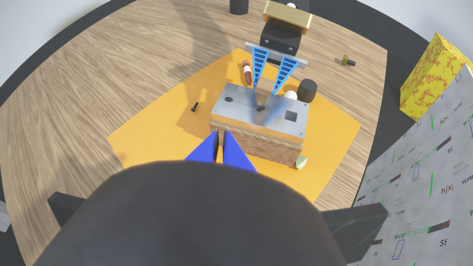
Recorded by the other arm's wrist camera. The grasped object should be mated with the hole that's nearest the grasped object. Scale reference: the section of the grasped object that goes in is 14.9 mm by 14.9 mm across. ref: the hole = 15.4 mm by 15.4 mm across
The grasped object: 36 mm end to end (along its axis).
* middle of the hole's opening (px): [259, 107]
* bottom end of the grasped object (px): [260, 101]
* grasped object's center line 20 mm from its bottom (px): [263, 91]
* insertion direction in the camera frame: [0.00, 0.54, 0.84]
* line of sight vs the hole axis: 41°
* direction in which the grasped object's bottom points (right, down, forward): [-0.10, 0.51, 0.85]
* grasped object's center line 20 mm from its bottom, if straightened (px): [262, 91]
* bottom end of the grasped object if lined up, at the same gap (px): [260, 102]
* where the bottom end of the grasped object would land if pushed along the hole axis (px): [259, 106]
